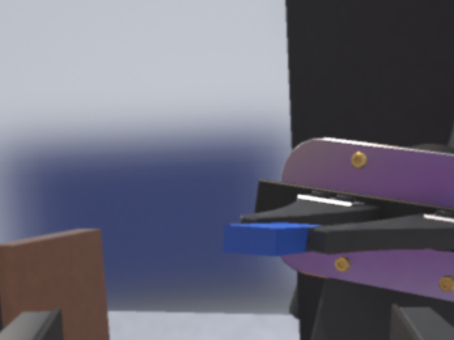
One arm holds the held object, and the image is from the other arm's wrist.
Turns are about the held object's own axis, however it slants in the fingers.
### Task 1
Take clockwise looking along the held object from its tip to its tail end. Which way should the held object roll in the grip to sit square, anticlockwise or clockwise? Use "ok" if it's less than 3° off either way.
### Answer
Clockwise
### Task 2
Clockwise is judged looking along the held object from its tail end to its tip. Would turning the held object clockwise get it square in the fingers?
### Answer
No
